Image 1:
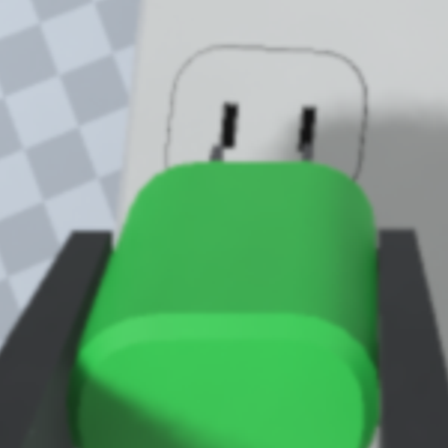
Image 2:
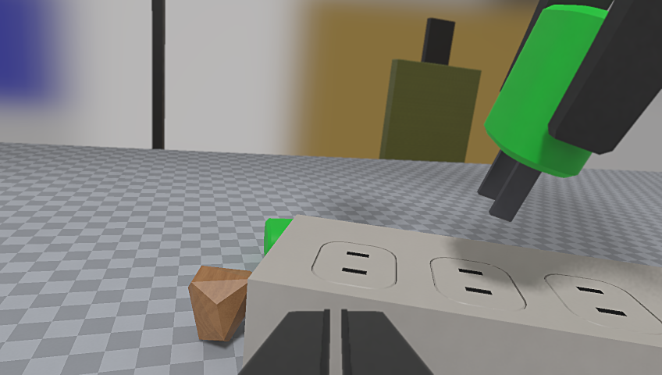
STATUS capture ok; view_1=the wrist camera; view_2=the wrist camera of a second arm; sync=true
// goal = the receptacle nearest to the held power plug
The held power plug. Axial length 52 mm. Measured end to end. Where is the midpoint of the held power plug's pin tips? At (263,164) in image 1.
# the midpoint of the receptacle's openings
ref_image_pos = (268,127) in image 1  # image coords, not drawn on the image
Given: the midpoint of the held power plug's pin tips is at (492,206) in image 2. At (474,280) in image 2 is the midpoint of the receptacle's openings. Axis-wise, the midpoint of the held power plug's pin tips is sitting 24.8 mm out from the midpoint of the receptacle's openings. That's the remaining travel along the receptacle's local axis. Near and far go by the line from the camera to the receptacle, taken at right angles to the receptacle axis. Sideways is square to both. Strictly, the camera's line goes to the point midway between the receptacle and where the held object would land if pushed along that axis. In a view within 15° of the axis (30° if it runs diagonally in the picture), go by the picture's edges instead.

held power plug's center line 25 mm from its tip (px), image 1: (247,264)
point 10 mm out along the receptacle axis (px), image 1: (275,141)
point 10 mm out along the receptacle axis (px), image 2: (480,250)
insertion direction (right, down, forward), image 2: [-0.11, 0.97, 0.24]
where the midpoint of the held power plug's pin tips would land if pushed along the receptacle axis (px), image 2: (476,286)
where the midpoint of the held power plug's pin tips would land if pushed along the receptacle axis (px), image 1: (246,126)
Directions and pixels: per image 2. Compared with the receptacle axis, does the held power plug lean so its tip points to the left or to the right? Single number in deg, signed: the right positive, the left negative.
-16
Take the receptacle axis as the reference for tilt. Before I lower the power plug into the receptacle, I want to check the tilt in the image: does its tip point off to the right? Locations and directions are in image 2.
No
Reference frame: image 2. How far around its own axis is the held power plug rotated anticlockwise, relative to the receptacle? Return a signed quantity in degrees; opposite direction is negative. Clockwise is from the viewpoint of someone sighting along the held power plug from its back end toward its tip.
6
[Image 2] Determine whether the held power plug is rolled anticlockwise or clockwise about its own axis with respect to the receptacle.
anticlockwise
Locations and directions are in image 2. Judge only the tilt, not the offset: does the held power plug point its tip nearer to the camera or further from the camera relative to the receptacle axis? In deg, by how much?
further, 5 degrees
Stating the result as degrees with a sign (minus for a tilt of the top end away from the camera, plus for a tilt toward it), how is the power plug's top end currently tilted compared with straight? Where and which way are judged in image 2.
+5°
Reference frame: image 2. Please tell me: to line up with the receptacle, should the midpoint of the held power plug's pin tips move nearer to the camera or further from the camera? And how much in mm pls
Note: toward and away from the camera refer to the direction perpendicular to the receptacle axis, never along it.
further, 3 mm
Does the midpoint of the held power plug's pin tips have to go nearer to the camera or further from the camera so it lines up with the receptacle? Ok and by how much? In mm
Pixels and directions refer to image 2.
further, 3 mm
